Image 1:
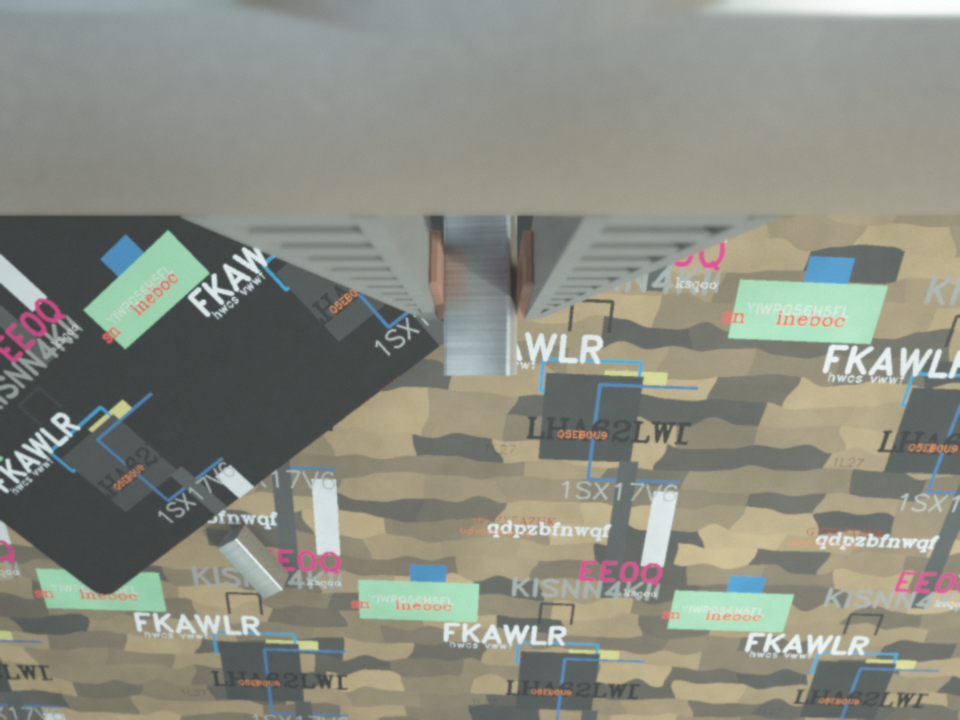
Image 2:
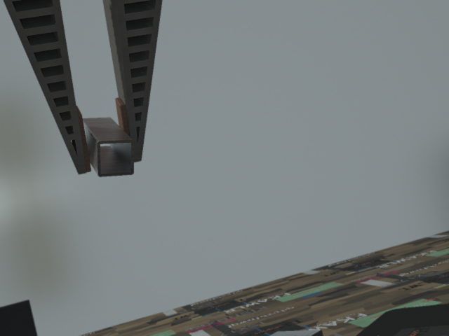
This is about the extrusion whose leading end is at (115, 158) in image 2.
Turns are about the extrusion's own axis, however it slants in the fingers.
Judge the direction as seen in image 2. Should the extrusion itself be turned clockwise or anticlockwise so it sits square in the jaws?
anticlockwise

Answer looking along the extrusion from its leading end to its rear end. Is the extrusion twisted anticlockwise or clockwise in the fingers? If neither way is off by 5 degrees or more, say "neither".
clockwise

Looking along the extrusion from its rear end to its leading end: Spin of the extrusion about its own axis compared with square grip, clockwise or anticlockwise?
anticlockwise

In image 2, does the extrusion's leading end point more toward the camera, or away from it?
toward

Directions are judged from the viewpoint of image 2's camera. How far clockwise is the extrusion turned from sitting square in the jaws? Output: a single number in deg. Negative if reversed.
9
